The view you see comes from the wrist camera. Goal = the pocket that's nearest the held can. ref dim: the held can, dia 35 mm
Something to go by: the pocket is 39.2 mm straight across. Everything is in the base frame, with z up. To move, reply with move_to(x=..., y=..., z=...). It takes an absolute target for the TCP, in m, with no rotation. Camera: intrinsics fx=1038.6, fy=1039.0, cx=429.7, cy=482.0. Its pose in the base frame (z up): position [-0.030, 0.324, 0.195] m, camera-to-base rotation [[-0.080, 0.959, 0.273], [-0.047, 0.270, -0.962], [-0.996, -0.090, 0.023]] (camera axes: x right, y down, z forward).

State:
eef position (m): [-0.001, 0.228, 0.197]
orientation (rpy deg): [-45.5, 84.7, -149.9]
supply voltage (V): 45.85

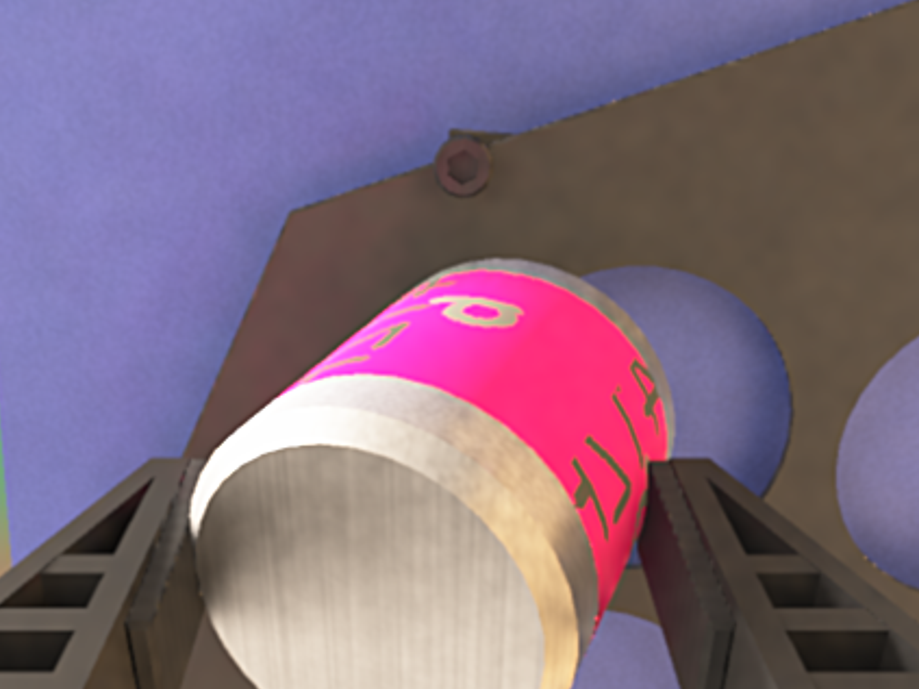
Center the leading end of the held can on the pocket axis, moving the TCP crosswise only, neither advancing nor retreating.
move_to(x=0.004, y=0.228, z=0.183)
